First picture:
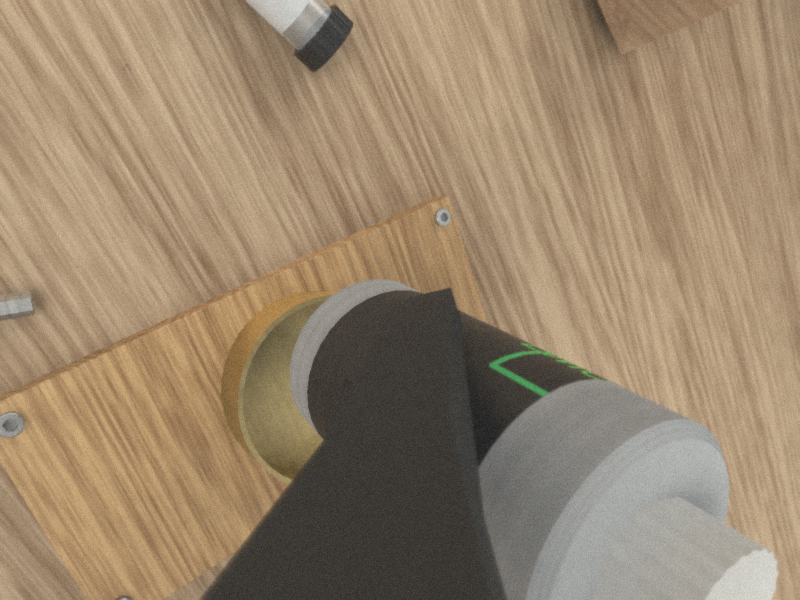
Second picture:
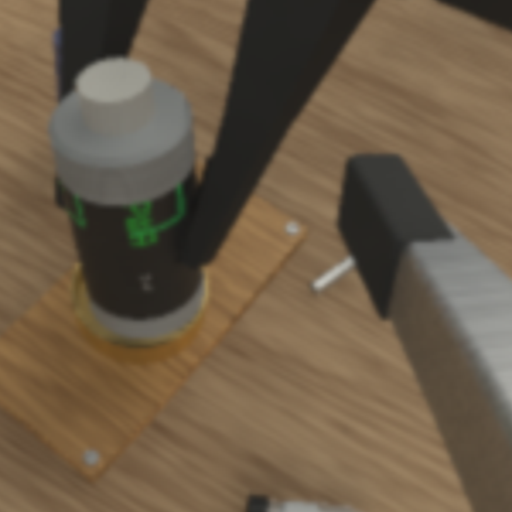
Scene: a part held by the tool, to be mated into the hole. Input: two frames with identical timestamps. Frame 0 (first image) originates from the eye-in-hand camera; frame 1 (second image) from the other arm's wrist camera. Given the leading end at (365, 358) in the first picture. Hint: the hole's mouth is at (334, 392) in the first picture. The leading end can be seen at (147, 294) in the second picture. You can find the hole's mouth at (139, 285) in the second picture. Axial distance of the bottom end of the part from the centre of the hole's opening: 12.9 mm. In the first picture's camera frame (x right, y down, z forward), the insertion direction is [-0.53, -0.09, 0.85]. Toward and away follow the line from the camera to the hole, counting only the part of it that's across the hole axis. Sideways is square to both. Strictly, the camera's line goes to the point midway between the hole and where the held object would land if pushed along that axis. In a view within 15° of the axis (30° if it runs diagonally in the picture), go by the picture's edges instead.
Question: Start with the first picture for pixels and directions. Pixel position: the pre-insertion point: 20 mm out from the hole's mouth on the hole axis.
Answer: (370, 409)

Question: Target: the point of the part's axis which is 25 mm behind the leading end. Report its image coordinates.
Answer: (419, 398)

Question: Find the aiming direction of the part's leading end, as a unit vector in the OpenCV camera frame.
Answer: [-0.52, -0.28, 0.81]

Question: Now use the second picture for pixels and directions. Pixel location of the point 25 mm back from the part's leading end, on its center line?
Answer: (139, 248)

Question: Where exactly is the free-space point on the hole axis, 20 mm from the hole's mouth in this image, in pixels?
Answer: (138, 258)

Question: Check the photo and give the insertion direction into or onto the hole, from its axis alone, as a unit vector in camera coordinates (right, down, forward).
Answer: [0.02, 0.58, 0.81]

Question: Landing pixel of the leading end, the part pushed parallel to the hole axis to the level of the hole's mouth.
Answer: (147, 311)

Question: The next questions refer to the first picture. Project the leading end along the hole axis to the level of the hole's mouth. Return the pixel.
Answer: (342, 350)

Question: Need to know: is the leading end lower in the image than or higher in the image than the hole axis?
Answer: higher

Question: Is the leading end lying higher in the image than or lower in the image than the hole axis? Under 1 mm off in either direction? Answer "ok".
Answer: higher

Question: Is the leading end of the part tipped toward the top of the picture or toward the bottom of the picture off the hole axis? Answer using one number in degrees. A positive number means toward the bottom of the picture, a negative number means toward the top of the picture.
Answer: -10

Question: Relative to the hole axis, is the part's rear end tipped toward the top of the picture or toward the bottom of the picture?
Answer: down

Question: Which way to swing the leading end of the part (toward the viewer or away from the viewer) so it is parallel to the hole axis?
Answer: away
